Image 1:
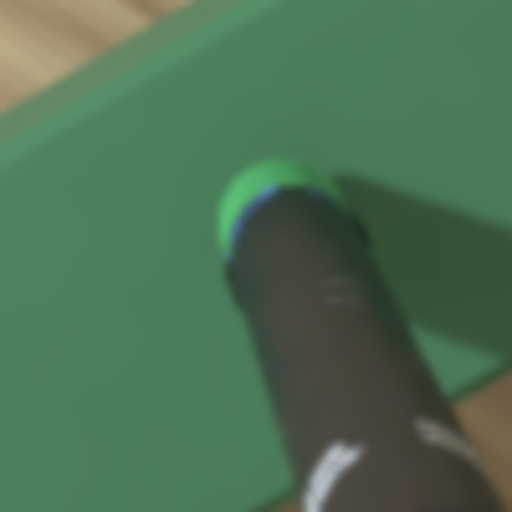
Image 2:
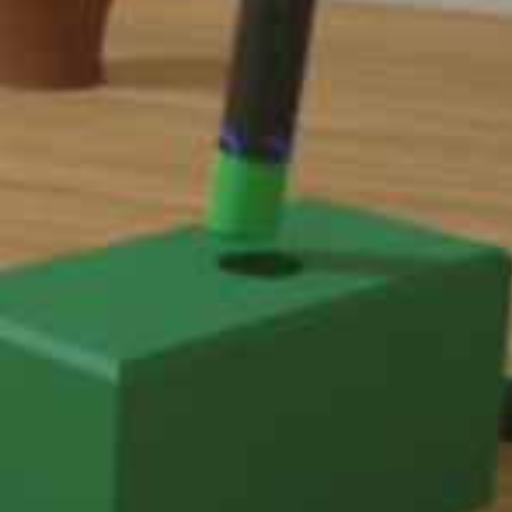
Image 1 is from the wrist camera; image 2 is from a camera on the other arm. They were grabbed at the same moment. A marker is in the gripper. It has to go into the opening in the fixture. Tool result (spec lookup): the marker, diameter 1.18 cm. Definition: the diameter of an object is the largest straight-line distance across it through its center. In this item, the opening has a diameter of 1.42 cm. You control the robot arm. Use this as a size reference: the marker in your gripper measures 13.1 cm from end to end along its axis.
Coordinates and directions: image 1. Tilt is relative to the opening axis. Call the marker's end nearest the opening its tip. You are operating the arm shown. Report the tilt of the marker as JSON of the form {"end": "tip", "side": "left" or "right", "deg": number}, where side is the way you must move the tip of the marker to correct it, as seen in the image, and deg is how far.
{"end": "tip", "side": "right", "deg": 5}
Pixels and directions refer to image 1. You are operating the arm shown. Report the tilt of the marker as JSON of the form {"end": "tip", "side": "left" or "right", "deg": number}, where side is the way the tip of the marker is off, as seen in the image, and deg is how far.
{"end": "tip", "side": "left", "deg": 5}
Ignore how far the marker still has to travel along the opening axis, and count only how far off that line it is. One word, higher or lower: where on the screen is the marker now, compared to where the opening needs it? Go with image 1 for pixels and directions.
higher
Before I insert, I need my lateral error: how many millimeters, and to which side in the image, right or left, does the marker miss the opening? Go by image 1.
2 mm, left
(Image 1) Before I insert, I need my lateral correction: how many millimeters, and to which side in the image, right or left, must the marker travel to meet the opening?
2 mm, right
